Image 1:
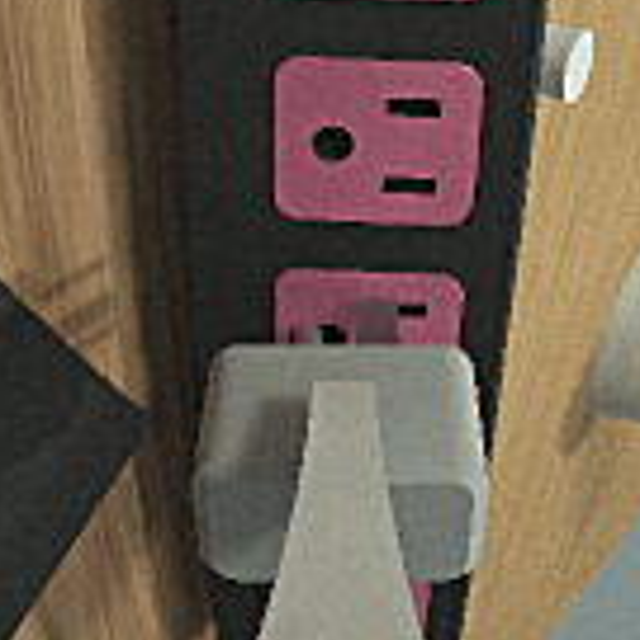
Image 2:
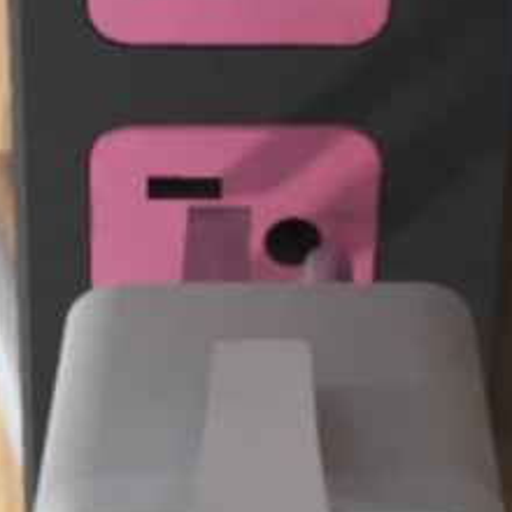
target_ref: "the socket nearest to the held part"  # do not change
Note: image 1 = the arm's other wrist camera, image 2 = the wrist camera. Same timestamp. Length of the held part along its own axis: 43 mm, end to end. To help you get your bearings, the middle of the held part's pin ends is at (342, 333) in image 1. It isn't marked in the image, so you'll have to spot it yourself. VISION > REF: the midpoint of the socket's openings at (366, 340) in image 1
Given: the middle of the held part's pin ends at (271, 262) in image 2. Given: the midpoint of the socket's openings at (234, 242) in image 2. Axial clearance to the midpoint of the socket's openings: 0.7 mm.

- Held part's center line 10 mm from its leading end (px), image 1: (342, 373)
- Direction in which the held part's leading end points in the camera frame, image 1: [0.00, -0.39, 0.92]
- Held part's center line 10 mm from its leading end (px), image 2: (270, 328)
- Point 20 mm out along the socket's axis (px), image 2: (238, 373)
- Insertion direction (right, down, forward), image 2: [-0.04, -0.36, 0.93]
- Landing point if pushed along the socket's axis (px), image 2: (270, 257)
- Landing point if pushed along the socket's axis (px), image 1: (343, 330)

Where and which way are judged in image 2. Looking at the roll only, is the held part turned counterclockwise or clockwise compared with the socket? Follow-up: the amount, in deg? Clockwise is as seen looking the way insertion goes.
Counterclockwise, 2°

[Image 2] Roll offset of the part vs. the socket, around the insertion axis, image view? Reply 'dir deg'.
ccw 2

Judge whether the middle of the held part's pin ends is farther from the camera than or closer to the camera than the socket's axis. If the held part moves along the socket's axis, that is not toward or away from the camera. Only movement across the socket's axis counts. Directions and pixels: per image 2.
Farther

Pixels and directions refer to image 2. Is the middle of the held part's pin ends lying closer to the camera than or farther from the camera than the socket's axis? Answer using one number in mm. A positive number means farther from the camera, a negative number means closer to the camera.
+2

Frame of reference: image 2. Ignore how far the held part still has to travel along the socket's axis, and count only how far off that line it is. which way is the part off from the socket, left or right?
right

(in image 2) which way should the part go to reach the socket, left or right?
left

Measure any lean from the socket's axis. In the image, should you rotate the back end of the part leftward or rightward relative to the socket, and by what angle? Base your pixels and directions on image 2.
Rightward, 2°

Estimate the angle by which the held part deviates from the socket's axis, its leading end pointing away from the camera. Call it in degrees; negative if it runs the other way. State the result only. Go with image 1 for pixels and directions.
+2

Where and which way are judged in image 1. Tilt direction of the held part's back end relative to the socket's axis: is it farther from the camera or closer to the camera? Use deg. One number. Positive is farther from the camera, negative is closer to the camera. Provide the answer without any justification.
-2

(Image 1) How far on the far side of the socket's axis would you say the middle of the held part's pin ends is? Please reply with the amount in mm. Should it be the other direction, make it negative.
-2
